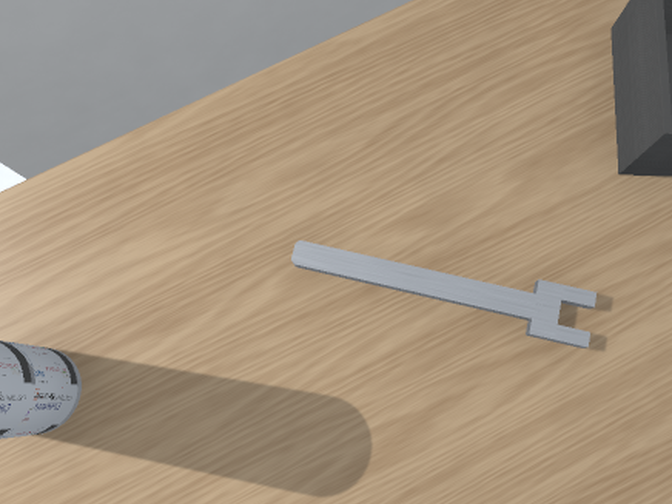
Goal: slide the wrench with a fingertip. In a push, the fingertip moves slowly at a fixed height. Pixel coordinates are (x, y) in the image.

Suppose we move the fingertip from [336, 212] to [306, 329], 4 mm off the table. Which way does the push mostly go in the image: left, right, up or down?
down

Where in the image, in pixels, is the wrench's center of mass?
[454, 289]

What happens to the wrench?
It slides, and turns counterclockwise by about 25° (seen from above).
